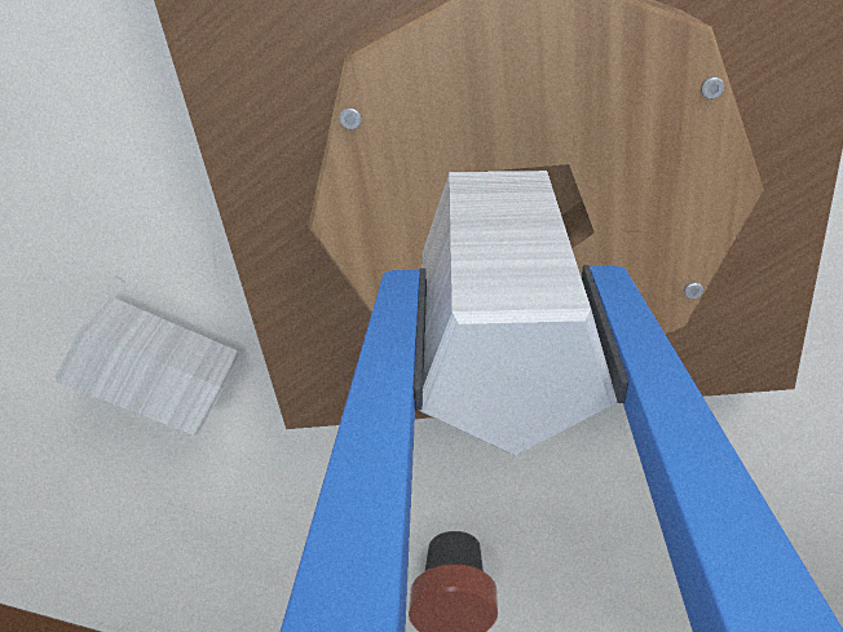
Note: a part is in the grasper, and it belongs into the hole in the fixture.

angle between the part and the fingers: 0°
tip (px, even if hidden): (496, 226)
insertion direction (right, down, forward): [-0.03, -0.48, 0.87]
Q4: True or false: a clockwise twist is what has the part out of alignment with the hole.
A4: True
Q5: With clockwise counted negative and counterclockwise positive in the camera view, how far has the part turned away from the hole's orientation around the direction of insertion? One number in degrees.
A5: -5°
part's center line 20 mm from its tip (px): (504, 282)
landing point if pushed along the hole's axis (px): (491, 176)
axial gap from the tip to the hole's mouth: 26.2 mm
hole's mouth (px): (529, 219)
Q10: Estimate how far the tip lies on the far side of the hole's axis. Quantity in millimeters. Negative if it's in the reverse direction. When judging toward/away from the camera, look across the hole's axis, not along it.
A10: -12.8
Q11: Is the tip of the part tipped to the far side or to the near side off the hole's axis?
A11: near side
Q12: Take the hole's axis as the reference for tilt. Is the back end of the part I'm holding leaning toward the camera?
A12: No.
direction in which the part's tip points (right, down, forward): [-0.06, -0.53, 0.85]
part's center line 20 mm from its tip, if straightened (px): (501, 278)
